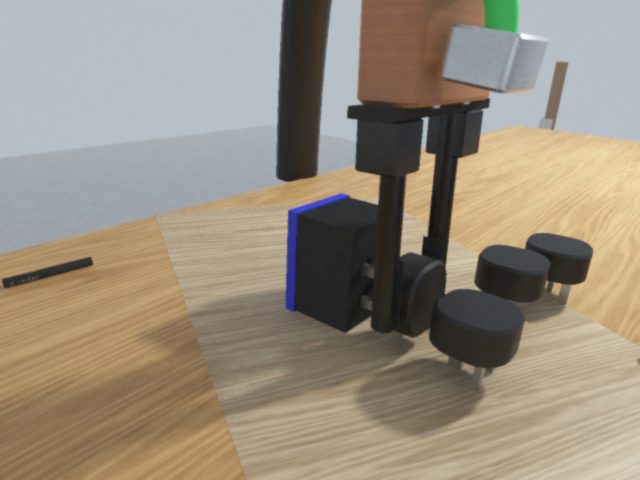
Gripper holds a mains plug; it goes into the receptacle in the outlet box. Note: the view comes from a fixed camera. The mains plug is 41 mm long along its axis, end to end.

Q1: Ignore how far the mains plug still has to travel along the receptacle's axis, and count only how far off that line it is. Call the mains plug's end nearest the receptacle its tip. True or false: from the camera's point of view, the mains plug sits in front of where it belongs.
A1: True

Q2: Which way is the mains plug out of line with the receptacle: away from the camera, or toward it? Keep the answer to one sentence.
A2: It is out of line toward the camera.

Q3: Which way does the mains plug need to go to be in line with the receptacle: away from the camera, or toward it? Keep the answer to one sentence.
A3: It needs to go away from the camera.

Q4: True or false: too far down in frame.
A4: True

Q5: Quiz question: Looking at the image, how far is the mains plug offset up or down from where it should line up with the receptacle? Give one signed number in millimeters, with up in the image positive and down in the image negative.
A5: -4 mm

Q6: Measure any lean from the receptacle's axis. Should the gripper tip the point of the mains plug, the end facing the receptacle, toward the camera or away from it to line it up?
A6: Toward the camera

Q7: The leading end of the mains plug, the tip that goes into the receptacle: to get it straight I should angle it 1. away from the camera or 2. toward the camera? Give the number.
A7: 2

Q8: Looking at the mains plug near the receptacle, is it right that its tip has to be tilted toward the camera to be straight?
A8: Yes
